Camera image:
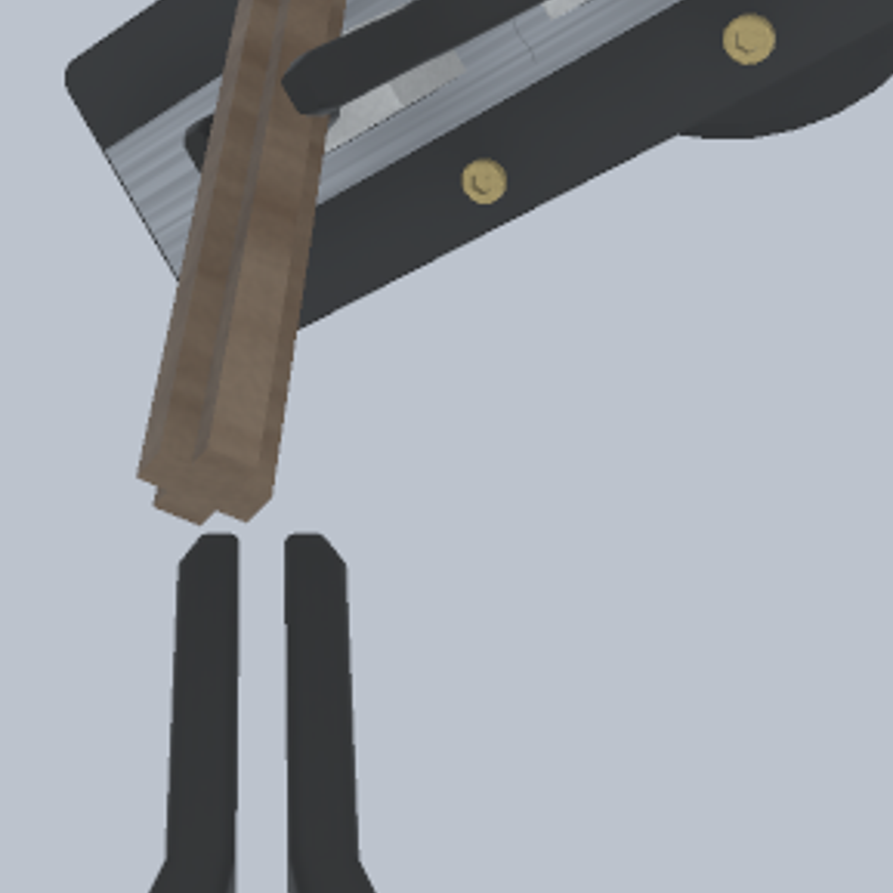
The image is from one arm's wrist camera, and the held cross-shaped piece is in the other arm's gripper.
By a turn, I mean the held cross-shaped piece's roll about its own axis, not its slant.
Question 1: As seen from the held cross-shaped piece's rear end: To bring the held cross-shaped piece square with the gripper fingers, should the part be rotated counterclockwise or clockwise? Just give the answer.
Counterclockwise

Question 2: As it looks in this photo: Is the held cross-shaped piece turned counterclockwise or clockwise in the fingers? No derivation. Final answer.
Counterclockwise

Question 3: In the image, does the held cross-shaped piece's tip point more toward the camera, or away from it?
Toward

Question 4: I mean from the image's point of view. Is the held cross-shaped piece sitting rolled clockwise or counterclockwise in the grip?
Counterclockwise

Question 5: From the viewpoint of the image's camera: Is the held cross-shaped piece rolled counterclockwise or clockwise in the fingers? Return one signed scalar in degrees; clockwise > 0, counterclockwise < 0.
-18
